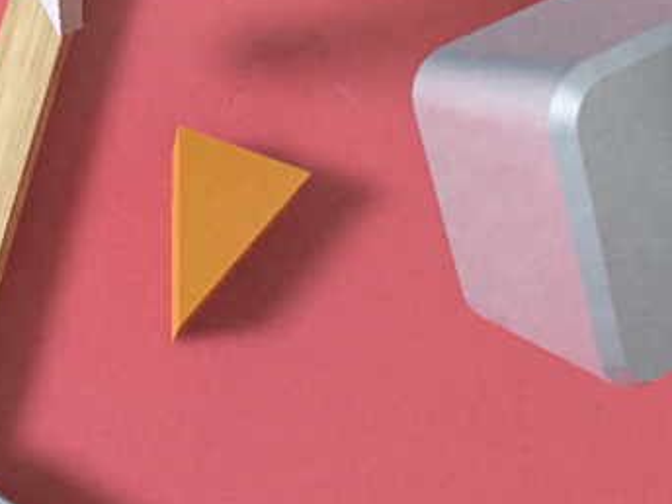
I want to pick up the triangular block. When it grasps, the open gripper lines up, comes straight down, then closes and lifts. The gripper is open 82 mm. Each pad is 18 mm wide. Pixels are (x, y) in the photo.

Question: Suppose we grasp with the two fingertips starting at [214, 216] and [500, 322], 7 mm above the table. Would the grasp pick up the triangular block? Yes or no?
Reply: No
